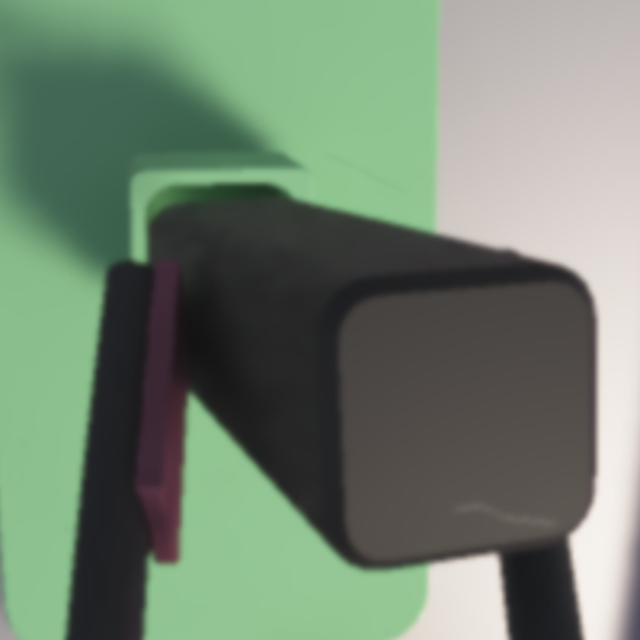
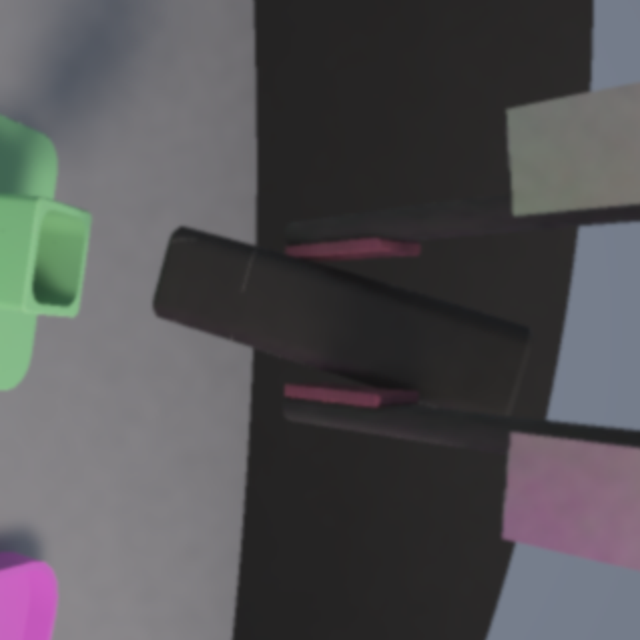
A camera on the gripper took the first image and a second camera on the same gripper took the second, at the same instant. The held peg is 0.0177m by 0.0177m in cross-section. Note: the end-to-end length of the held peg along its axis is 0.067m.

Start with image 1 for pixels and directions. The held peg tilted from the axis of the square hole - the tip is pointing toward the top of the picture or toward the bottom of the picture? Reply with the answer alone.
down
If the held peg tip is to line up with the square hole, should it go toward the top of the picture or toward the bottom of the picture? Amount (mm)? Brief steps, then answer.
Tip at [230, 282], square hole at [222, 259]
Gap along the axis ≈ 24.7 mm
Pushed straight in, it lands at [218, 250]
Its miss has a component of 9.6 px toward the top of the picture
Scale that way ≈ 8.0 px/mm
Offset = 9.6 / 8.0 = 1.2 mm
=> down, 1.2 mm
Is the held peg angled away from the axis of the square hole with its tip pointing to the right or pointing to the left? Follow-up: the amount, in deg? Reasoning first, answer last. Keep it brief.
Tip at [230, 282]
50 mm back along its center line: [379, 368]
If it were straight, that would be at [277, 399]
The difference has a component of 102.9 px to the right
At about 14.26 px/mm, that's 102.9 / 14.26 = 7.2 mm
Its tail end leans asin(7.2 / 50) = 8° that way, so its tip points to the left
=> left, 8°
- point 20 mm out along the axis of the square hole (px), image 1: [232, 286]
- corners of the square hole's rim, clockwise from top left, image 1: [144, 184], [298, 182], [298, 333], [147, 336]
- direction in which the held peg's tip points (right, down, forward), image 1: [-0.30, -0.16, 0.94]
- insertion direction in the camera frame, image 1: [-0.16, -0.20, 0.97]
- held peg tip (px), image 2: [175, 271]
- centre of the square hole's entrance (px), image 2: [60, 259]
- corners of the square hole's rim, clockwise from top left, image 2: [43, 206], [87, 220], [75, 308], [29, 303]
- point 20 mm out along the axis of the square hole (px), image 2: [149, 270]
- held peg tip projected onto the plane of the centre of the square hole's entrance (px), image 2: [63, 257]
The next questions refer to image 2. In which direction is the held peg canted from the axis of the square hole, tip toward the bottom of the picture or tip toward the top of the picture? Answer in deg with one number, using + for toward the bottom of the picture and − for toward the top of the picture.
-8
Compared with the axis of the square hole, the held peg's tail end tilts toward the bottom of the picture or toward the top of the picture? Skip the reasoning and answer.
down
